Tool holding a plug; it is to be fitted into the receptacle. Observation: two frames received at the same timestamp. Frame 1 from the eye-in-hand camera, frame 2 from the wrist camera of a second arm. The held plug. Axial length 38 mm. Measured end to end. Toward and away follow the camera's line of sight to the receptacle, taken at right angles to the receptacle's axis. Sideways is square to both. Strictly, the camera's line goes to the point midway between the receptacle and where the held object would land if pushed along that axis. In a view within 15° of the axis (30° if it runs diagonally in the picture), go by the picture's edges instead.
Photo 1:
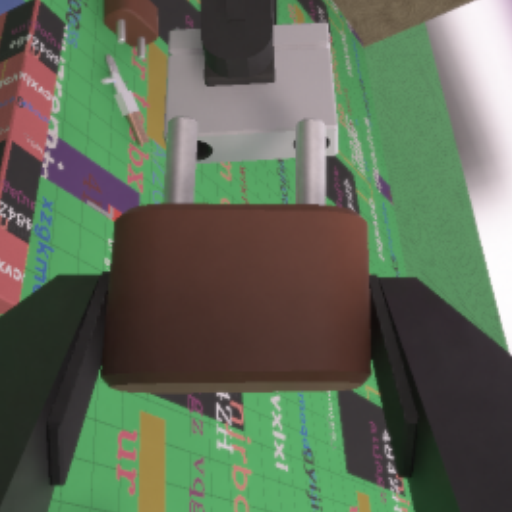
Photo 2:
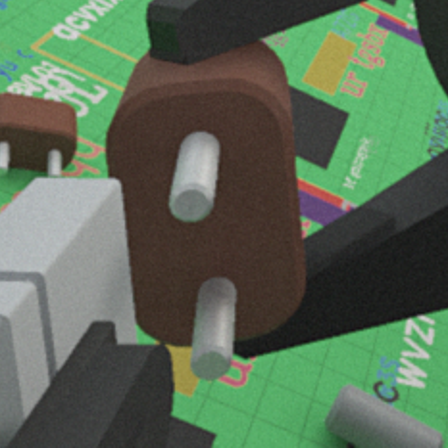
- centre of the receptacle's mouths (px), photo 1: (253, 147)
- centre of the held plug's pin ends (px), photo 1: (247, 121)
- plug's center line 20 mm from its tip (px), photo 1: (243, 251)
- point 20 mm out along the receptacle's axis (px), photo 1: (255, 258)
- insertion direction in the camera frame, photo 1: [-0.09, -0.81, 0.58]
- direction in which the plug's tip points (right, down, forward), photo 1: [-0.02, -0.93, 0.36]
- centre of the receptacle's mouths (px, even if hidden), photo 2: (92, 297)
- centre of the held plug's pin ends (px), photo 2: (201, 286)
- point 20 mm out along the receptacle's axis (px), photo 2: (159, 201)
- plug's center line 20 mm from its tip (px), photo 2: (210, 205)
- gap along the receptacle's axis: 2.3 mm
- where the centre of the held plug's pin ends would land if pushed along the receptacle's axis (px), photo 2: (194, 299)
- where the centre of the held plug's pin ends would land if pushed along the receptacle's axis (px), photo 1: (247, 108)

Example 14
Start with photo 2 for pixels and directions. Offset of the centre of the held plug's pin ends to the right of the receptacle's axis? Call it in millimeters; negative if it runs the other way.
9.0

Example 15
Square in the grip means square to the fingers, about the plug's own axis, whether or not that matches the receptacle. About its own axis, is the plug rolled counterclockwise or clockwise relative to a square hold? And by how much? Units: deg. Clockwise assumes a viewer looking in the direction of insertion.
3 deg counterclockwise

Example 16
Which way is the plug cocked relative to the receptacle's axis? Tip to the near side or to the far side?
near side

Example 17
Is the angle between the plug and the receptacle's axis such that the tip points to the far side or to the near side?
near side

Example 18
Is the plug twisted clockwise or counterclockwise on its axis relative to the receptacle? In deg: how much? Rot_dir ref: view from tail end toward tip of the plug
3 deg clockwise

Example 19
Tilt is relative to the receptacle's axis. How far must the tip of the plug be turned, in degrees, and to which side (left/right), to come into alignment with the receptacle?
10 degrees, left

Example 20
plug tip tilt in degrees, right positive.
10

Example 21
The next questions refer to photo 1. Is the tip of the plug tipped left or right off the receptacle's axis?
right
